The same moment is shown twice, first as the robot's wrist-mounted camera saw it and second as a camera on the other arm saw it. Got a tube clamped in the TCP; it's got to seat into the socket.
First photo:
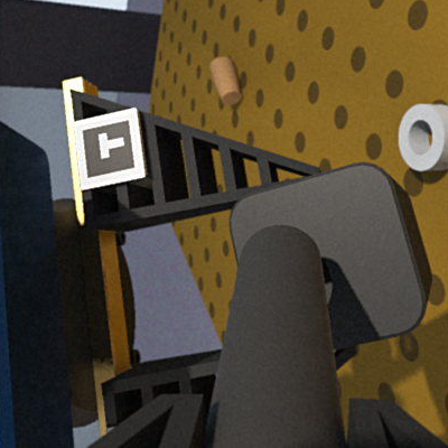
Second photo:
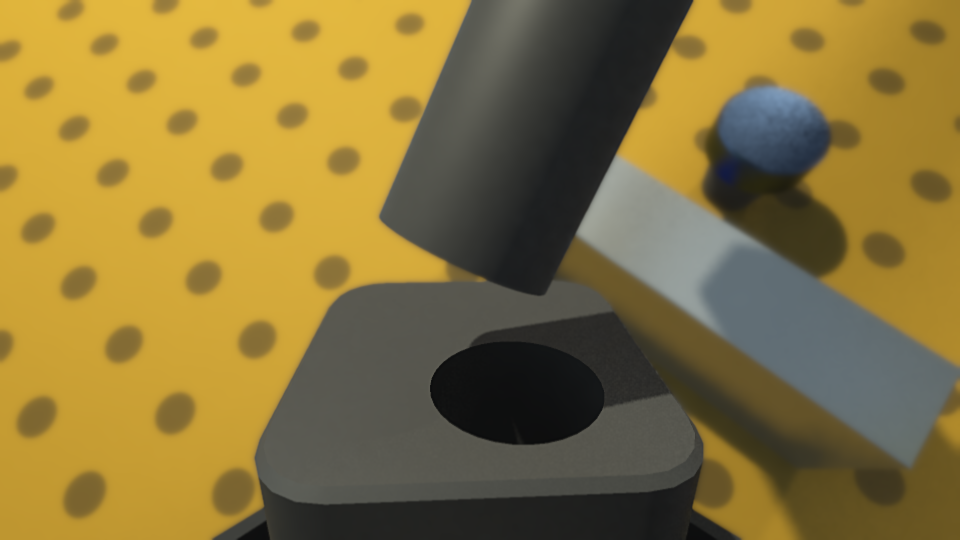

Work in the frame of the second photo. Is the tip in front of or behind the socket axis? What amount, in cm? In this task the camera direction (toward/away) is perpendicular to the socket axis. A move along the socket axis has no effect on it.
0.12 cm behind

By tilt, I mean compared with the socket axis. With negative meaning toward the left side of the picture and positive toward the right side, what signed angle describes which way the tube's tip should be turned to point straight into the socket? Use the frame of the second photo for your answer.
+24°

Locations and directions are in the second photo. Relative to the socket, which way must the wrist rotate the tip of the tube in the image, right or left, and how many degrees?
Right, 24 degrees

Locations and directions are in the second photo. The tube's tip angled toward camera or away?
toward
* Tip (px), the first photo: [280, 263]
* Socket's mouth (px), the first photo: [295, 283]
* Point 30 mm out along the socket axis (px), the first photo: [242, 303]
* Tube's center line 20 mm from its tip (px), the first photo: [278, 323]
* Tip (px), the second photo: [463, 252]
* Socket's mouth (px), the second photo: [516, 384]
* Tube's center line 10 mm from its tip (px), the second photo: [517, 138]
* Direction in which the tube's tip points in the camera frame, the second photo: [-0.43, 0.89, 0.16]
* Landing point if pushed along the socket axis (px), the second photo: [464, 375]
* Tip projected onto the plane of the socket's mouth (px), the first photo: [297, 259]

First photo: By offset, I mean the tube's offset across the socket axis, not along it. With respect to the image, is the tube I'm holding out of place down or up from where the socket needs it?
up

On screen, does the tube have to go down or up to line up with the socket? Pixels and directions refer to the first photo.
Down

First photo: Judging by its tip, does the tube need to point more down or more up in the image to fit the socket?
down

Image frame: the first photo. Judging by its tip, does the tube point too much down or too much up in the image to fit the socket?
up
